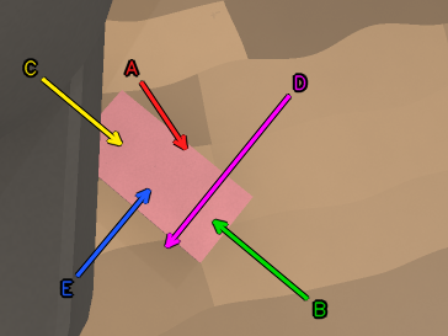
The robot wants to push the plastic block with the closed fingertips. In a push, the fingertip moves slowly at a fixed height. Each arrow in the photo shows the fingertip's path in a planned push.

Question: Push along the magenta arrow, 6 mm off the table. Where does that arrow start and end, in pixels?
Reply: From (288, 96) to (167, 245)

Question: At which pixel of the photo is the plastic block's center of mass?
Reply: (158, 176)

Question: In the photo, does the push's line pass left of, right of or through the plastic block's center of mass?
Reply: Right of it

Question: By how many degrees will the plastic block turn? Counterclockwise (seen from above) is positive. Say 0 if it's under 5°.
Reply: -54
